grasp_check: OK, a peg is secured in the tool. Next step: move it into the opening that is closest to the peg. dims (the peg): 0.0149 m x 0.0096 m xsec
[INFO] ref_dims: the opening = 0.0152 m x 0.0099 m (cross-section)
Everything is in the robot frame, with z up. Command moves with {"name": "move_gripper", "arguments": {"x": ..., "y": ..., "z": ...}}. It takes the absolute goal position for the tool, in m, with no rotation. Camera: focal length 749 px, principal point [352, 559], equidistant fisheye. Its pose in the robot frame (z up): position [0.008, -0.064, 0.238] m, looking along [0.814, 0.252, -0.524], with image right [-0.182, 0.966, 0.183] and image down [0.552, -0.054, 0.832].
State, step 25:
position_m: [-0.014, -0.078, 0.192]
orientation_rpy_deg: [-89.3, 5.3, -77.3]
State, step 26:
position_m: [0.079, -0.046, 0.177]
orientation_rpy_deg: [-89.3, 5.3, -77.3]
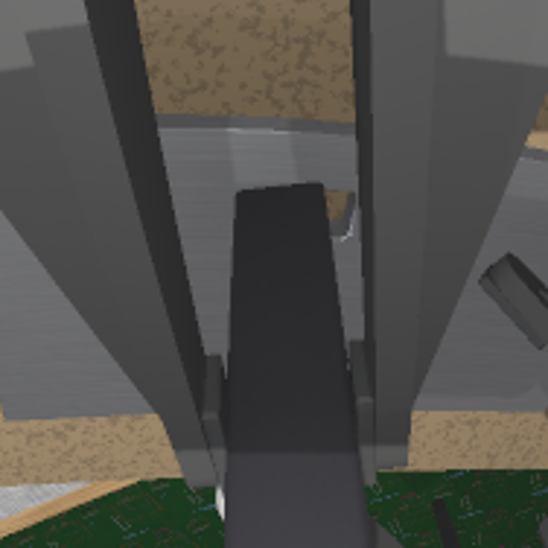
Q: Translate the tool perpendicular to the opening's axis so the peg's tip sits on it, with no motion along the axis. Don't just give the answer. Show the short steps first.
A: Now at [0.079, -0.046, 0.177]
Move by [0.003, 0.006, 0.000]
x: 0.079 + 0.003 = 0.082
y: -0.046 + 0.006 = -0.040
z: 0.177 + 0.000 = 0.177
Final answer: {"name": "move_gripper", "arguments": {"x": 0.082, "y": -0.040, "z": 0.177}}
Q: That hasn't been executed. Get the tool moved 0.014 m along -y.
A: {"name": "move_gripper", "arguments": {"x": 0.079, "y": -0.060, "z": 0.177}}
